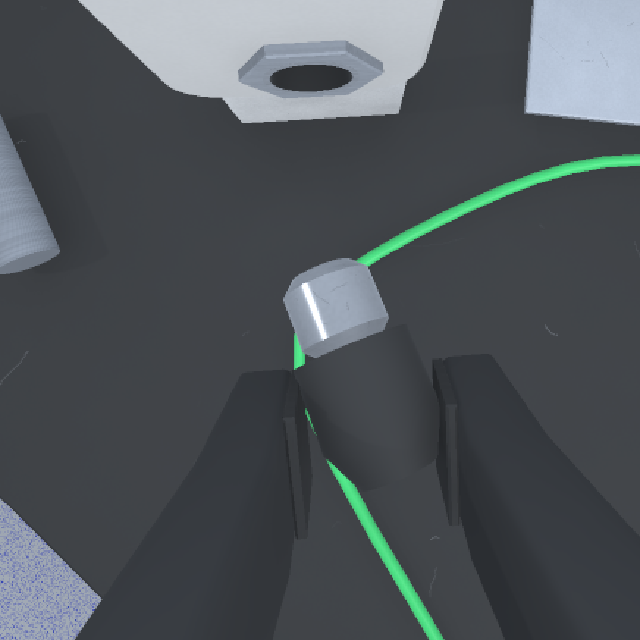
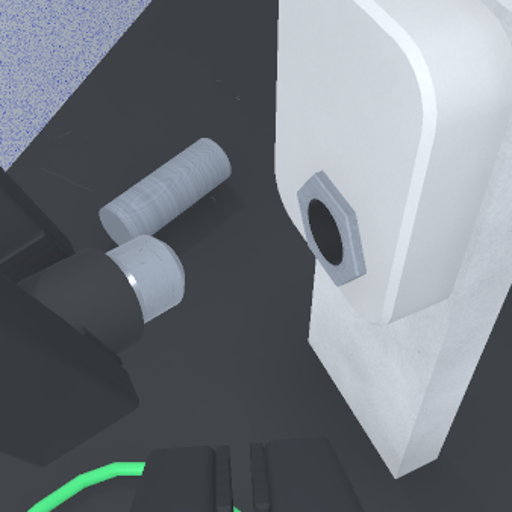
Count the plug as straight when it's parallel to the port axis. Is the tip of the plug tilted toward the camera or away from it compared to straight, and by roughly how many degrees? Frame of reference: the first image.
Away from the camera, 12°
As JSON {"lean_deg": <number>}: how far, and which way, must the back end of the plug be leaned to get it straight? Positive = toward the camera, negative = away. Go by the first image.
{"lean_deg": -12}
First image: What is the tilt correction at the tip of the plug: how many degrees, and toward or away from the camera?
12° toward the camera
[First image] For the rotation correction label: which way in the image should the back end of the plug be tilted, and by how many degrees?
Left, 17°
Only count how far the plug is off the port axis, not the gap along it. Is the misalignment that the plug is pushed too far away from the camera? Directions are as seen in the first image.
No
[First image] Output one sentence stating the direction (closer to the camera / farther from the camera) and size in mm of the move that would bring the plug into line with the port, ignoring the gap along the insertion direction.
Move it 8.7 mm farther from the camera.
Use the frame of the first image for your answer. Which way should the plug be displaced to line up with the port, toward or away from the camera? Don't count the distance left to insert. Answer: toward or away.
away
